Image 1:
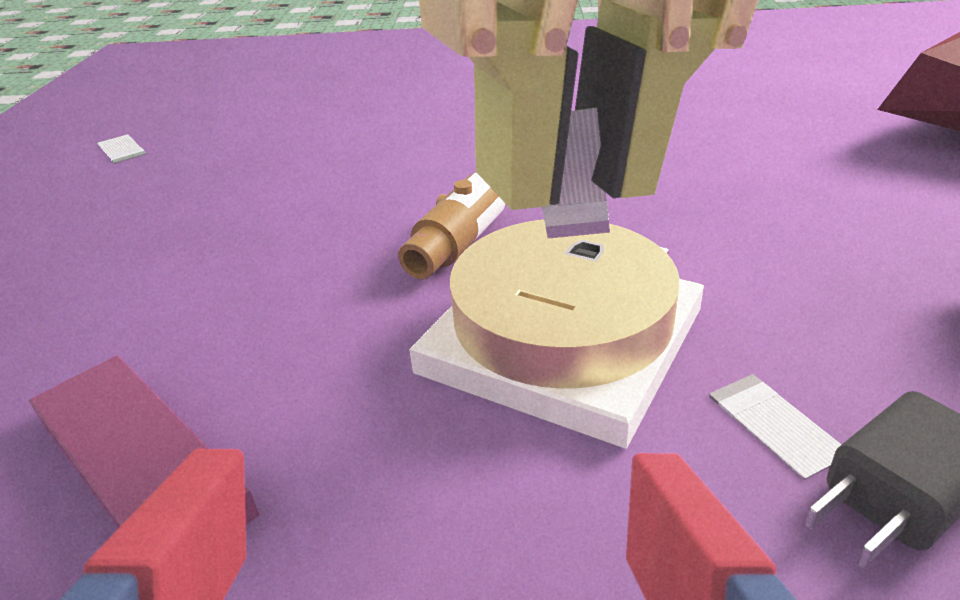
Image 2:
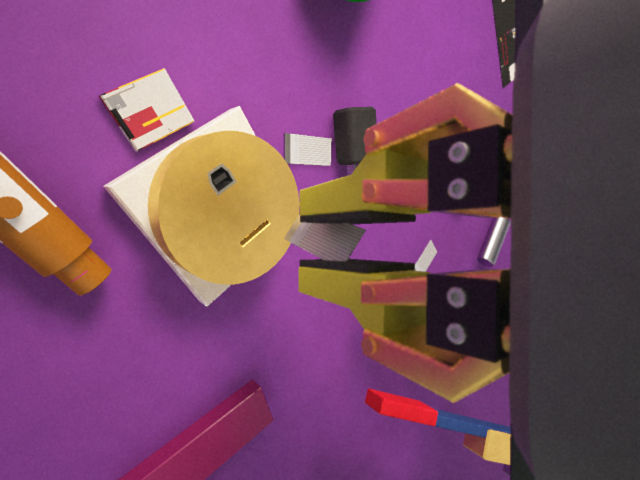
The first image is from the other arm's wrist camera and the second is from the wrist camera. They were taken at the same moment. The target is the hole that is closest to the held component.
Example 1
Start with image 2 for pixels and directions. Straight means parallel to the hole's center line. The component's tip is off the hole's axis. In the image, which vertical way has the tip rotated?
Up

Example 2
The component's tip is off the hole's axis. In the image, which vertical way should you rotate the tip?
Down

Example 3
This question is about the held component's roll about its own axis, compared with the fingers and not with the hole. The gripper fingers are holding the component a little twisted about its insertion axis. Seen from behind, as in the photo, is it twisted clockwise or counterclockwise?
Clockwise

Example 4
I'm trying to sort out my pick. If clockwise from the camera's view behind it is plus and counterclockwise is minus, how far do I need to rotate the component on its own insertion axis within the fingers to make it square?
-28°

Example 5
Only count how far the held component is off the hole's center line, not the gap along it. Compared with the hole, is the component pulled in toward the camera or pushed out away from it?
Pushed out

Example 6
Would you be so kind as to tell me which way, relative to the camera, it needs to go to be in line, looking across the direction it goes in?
Toward the camera

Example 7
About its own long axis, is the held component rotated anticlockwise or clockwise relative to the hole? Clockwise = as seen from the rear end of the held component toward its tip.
anticlockwise

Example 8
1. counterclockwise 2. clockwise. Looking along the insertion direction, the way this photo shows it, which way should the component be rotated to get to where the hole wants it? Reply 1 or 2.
2

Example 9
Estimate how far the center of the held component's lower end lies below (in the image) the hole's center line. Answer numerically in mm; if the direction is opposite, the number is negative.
-7.9

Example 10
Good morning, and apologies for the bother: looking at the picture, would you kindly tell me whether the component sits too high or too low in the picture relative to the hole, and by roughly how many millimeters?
Too high, by 7.9 mm

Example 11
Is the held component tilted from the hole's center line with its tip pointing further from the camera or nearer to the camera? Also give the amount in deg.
nearer, 3°
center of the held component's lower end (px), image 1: (578, 234)
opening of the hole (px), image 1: (545, 299)
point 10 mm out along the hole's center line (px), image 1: (545, 270)
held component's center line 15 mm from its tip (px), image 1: (571, 186)
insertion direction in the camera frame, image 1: [0.06, 0.81, 0.58]
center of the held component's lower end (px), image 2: (294, 222)
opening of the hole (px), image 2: (255, 232)
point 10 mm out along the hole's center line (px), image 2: (266, 235)
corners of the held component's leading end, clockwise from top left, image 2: (304, 206), (305, 207), (285, 239), (283, 238)
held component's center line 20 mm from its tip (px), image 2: (325, 236)
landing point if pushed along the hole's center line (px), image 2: (266, 218)
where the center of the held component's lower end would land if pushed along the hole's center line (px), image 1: (576, 303)

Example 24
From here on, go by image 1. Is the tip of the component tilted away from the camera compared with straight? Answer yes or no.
yes

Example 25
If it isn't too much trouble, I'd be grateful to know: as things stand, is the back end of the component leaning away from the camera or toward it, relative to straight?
Toward
